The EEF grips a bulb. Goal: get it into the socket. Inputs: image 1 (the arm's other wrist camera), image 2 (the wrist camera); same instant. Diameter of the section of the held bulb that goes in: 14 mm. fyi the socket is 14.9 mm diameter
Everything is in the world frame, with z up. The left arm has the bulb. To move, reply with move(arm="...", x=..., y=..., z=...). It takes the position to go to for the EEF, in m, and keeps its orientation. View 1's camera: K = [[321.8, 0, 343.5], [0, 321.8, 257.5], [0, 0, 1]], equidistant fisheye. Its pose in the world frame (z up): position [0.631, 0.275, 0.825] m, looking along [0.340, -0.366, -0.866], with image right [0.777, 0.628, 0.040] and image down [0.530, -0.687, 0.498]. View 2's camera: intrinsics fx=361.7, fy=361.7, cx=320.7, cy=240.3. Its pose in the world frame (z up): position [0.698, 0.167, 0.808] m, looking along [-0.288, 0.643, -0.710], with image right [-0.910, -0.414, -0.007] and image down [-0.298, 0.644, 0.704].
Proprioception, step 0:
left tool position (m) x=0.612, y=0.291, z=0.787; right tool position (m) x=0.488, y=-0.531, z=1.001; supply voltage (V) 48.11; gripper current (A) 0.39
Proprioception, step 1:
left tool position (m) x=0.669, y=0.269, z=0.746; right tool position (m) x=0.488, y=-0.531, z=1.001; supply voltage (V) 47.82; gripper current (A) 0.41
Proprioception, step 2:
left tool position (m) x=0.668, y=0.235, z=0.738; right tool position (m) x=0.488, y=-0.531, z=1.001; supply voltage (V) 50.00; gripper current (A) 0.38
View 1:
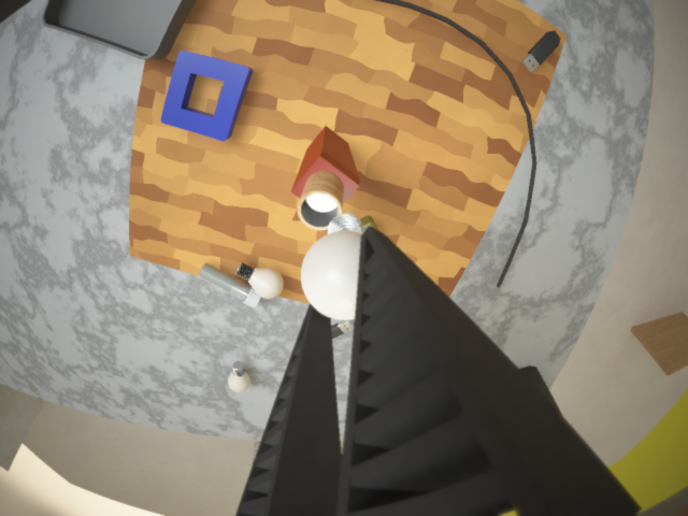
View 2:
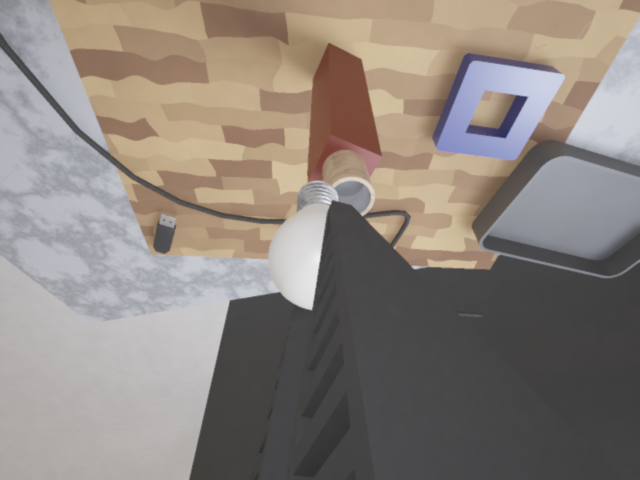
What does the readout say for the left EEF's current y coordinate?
0.235 m

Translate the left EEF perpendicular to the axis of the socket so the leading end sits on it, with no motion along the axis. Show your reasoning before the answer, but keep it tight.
Now at x=0.668, y=0.235, z=0.738
Move by x=-0.012, y=-0.002, z=0.000
x: 0.668 - 0.012 = 0.656
y: 0.235 - 0.002 = 0.233
z: 0.738 + 0.000 = 0.738
Final answer: move(arm="left", x=0.656, y=0.233, z=0.738)
